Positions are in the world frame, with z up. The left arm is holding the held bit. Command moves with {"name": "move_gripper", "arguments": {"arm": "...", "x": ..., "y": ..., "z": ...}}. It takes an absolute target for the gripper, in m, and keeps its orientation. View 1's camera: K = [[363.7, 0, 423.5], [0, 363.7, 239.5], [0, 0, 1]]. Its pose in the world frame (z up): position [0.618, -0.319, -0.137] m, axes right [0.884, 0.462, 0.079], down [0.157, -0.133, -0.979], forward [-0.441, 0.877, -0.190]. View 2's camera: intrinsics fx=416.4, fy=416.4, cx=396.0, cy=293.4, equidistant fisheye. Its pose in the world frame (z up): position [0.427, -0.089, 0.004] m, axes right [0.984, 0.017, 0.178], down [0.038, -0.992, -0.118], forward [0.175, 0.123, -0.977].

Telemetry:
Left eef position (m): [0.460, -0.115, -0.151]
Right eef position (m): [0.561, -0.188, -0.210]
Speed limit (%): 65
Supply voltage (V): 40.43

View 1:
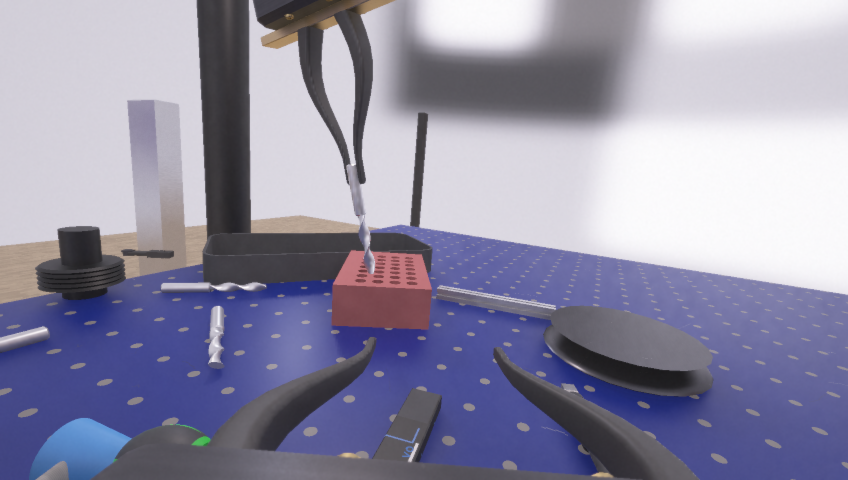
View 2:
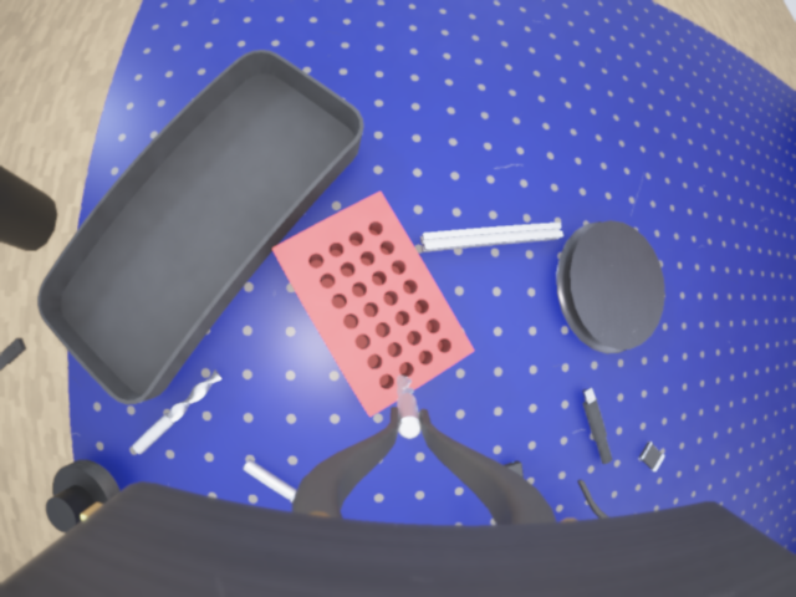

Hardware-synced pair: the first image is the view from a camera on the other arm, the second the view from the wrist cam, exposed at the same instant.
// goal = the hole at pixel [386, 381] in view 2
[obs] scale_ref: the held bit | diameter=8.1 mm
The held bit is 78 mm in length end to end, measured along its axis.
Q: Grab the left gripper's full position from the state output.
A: [0.460, -0.115, -0.151]
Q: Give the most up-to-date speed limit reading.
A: 65%
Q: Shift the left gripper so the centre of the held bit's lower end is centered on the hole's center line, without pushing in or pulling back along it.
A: {"name": "move_gripper", "arguments": {"arm": "left", "x": 0.452, "y": -0.117, "z": -0.151}}
